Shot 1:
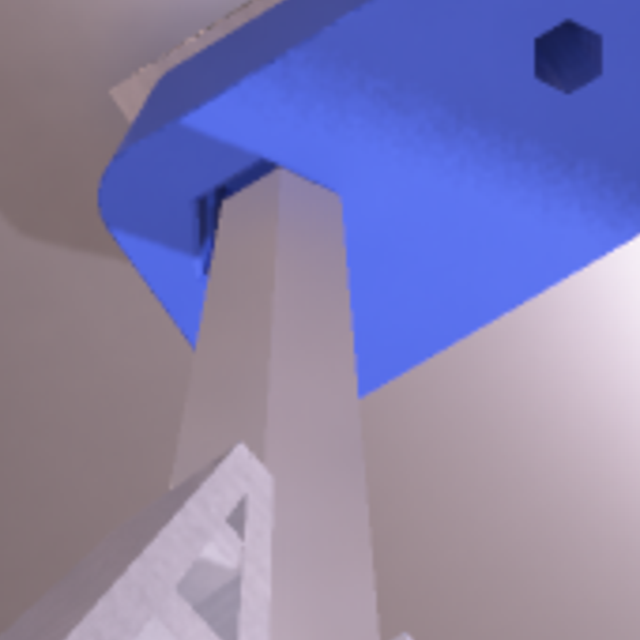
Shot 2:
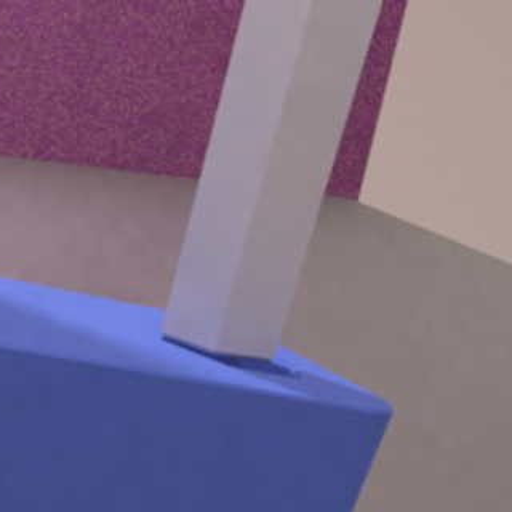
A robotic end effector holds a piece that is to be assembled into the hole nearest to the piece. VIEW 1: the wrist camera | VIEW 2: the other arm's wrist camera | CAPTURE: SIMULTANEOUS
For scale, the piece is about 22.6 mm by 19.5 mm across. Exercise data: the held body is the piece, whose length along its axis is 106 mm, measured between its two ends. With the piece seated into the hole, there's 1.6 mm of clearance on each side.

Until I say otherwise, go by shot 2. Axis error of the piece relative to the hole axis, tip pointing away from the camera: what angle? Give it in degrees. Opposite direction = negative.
1
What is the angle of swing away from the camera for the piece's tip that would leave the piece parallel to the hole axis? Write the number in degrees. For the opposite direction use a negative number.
-1
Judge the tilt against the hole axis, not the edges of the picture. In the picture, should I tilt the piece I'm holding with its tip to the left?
Yes
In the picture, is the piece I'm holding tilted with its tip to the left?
No
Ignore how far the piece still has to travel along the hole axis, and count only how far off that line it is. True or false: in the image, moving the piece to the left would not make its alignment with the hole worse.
False
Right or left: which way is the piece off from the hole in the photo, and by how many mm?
Left, 3 mm
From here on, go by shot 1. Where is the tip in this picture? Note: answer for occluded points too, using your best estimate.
(283, 229)
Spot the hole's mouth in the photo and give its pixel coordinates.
(266, 237)
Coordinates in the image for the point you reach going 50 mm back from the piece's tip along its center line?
(276, 393)
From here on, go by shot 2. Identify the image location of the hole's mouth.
(231, 352)
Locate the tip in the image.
(217, 344)
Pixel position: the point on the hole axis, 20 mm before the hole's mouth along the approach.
(268, 241)
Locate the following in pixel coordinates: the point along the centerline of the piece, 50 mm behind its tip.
(302, 38)
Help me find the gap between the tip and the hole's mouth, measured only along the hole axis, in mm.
1 mm
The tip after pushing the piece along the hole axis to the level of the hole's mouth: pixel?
(215, 349)
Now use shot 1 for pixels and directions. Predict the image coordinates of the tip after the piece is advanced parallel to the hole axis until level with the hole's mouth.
(283, 226)
